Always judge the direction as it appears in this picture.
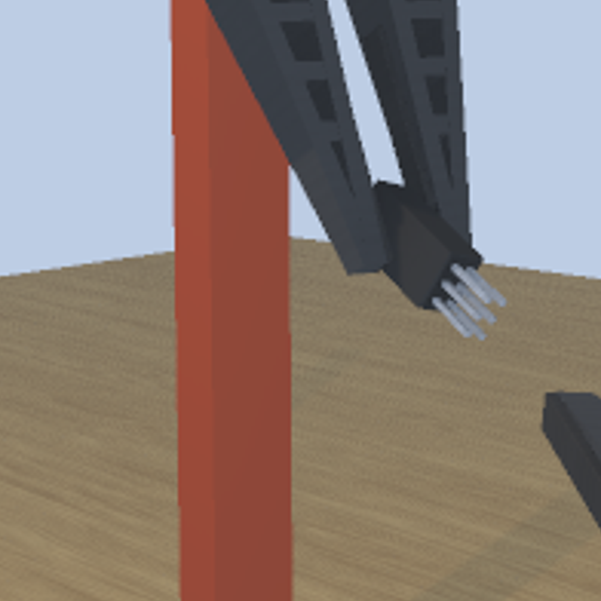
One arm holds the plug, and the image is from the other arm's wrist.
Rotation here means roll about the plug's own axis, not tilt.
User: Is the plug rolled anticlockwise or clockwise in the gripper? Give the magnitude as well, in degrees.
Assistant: Clockwise, 16 degrees
